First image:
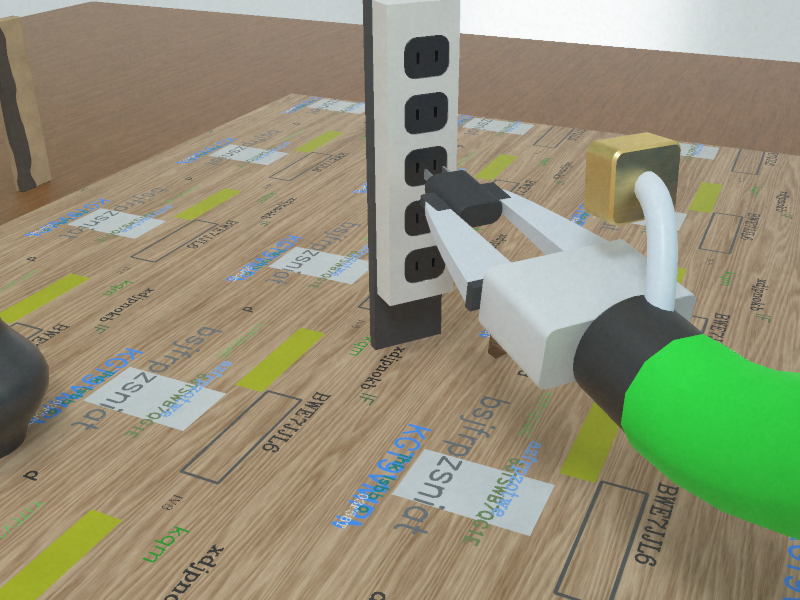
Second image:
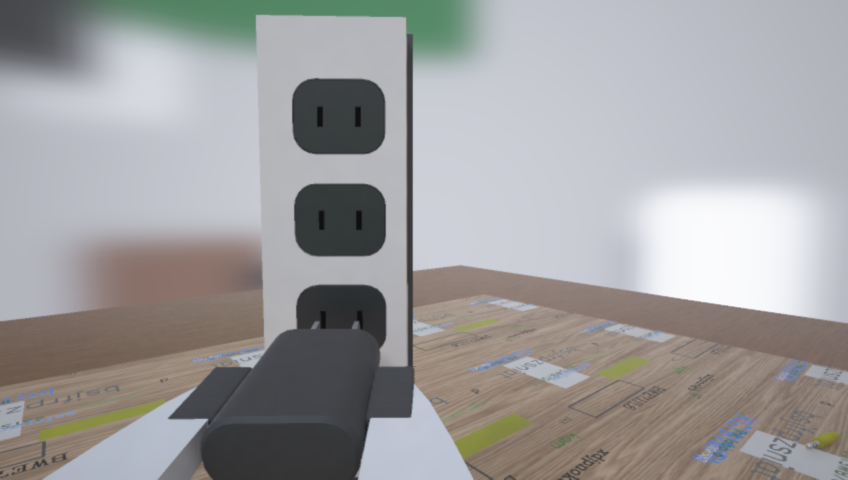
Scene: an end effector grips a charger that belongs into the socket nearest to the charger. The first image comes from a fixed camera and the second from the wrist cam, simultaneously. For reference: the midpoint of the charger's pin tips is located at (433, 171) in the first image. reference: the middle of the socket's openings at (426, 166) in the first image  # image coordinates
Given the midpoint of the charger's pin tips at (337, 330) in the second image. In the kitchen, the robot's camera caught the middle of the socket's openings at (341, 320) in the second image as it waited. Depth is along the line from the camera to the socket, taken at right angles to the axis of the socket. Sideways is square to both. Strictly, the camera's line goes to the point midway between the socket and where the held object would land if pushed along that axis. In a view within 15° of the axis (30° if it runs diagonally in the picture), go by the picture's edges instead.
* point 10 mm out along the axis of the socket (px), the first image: (433, 171)
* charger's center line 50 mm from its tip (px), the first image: (472, 207)
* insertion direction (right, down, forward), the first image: [-0.44, -0.41, 0.80]
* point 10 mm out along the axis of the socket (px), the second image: (336, 328)
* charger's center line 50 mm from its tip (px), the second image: (295, 424)
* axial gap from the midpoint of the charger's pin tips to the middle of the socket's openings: 10 mm
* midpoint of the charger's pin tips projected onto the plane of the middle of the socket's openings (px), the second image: (342, 322)
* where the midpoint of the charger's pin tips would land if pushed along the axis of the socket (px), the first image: (426, 167)
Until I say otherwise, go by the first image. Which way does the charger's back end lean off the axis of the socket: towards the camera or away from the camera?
away
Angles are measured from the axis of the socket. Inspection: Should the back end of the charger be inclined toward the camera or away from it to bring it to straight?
The back end should be inclined 4° toward the camera.
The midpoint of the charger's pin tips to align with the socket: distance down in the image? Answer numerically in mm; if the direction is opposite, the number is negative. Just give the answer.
0
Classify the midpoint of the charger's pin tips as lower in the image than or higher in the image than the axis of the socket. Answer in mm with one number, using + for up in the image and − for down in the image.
0
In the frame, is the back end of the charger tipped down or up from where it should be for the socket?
down
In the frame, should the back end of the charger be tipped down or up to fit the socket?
up
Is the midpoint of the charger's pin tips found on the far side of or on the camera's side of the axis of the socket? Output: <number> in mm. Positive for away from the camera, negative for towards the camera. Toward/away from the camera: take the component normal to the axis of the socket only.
1
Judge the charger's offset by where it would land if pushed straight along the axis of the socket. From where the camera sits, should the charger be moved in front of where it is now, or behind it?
in front
